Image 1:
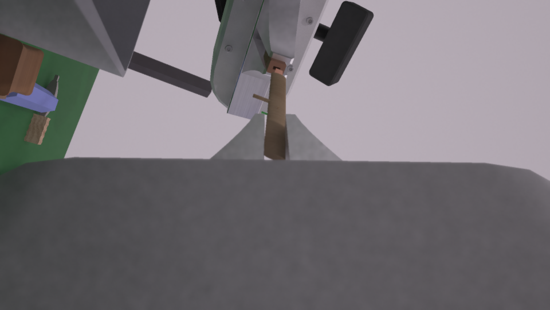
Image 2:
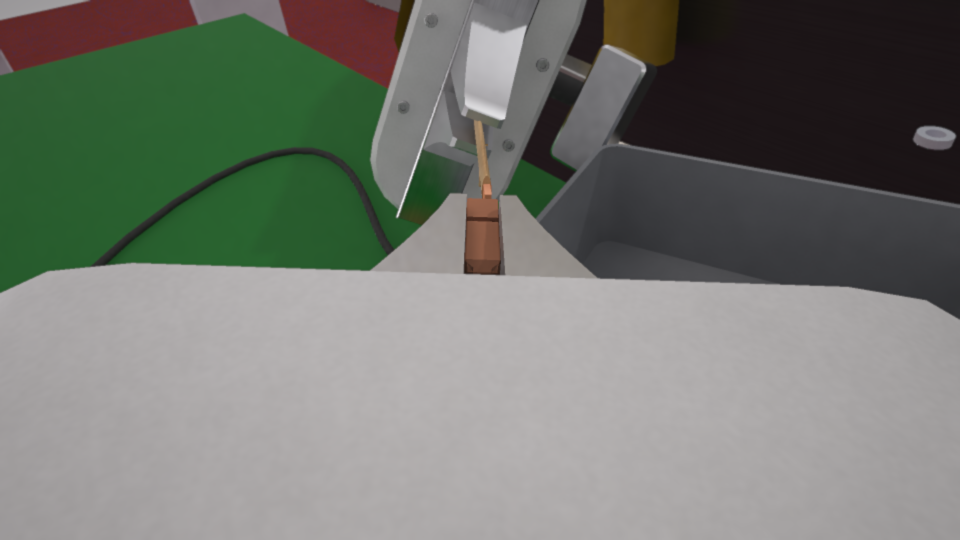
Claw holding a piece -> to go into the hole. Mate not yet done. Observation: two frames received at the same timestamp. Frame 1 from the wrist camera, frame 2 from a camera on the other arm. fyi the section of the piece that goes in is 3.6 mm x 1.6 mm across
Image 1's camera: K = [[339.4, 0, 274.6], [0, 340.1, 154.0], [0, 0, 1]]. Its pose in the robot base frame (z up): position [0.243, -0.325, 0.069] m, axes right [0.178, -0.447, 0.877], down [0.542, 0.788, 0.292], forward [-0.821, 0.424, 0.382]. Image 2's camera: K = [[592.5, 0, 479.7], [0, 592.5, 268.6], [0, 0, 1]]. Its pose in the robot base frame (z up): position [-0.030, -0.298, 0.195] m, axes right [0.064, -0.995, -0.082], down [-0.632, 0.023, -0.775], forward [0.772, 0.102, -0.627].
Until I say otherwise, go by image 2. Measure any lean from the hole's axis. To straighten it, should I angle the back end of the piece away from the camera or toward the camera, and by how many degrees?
Toward the camera, 7 degrees
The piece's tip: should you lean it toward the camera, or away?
away
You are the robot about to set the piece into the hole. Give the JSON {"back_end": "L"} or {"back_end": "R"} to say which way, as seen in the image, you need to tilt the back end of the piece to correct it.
{"back_end": "R"}
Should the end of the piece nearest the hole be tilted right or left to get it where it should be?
left
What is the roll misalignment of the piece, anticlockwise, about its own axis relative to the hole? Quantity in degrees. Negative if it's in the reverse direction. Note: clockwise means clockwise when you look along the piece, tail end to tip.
-1
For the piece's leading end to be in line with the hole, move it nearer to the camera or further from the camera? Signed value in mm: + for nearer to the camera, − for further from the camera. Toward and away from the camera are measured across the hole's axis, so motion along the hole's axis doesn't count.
0.1
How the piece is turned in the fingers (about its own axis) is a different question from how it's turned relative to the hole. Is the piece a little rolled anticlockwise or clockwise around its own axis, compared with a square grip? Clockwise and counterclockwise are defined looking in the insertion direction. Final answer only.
clockwise
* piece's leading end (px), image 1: (278, 70)
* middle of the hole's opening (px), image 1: (276, 68)
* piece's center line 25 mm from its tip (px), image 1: (277, 92)
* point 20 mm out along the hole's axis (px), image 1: (281, 84)
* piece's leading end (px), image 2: (487, 201)
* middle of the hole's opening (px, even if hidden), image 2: (481, 216)
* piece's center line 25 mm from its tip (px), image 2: (483, 165)
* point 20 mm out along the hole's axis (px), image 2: (481, 173)
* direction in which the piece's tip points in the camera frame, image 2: [0.04, 0.48, -0.88]
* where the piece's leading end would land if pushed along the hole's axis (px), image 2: (488, 216)
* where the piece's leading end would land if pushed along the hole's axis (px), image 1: (277, 66)
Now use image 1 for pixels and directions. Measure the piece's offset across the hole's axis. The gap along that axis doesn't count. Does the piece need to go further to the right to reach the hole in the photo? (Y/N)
N
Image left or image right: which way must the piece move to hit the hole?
Image left
